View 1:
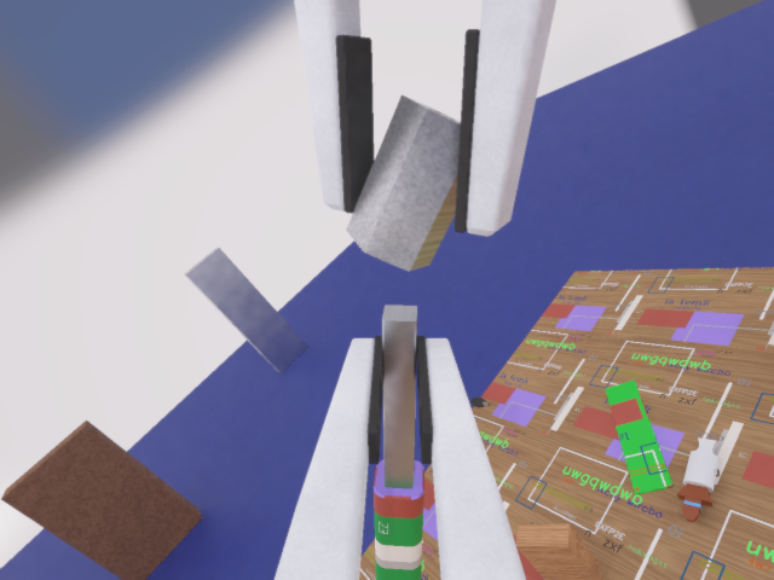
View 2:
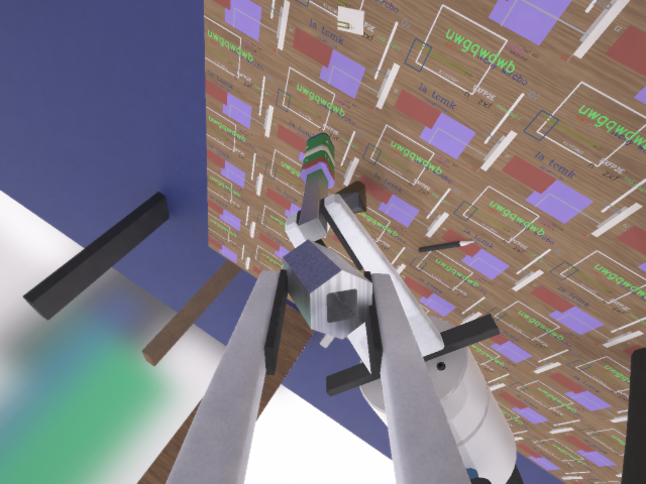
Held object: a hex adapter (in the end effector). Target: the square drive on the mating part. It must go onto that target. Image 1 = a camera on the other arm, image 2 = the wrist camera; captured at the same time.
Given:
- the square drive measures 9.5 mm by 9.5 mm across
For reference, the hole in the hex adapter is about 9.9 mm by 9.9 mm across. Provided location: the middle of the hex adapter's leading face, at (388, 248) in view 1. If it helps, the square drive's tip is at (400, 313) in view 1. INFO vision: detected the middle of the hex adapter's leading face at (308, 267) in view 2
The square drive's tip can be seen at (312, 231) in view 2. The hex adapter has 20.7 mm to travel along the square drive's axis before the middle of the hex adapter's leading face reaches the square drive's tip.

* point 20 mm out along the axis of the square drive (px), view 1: (400, 245)
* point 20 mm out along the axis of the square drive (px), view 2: (310, 255)
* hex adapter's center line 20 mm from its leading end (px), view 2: (326, 287)
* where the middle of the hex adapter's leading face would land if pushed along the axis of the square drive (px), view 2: (311, 241)
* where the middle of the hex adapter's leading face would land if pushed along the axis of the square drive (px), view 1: (388, 319)
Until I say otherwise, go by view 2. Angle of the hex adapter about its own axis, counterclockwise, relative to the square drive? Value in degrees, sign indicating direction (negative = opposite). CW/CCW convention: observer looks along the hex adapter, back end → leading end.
-26.8
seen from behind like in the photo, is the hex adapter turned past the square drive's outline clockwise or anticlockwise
clockwise
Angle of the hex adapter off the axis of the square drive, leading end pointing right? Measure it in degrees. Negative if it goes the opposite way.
-18.9
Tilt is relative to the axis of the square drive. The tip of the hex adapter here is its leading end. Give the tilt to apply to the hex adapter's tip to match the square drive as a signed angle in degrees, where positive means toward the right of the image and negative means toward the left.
+18.9°
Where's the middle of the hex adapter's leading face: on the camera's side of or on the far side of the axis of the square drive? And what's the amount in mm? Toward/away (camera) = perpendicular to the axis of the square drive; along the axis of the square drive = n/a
5.1 mm to the far side
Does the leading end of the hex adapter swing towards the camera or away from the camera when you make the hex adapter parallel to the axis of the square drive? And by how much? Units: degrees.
14.7° towards
